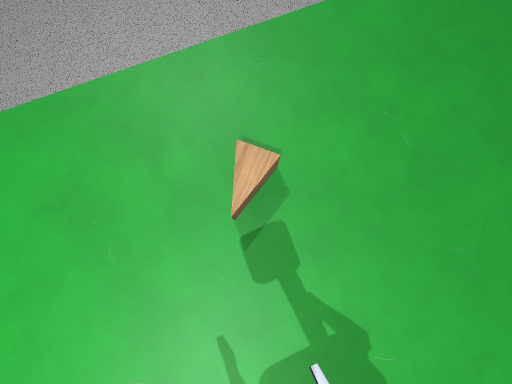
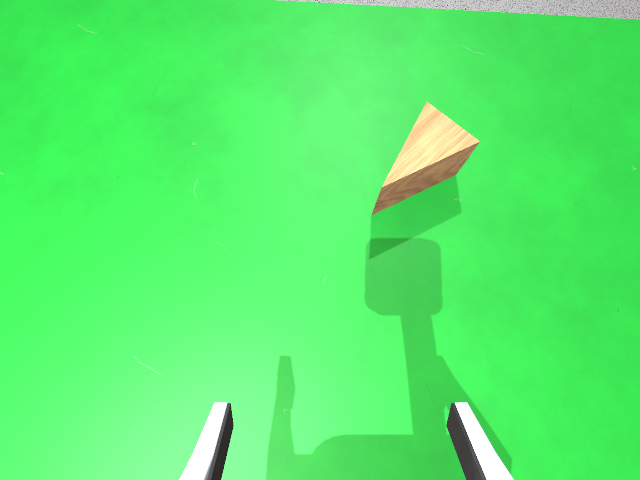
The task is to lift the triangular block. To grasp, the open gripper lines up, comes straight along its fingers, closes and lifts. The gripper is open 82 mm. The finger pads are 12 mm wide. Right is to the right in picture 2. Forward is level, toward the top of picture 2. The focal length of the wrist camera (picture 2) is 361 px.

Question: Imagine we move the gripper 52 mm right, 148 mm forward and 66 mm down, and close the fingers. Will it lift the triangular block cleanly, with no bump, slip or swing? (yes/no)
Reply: yes

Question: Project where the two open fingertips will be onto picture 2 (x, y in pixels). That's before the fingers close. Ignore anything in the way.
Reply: [346, 167] and [464, 168]

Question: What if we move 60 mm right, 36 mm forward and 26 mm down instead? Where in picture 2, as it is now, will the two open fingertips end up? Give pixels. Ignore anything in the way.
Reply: [376, 326] and [545, 326]
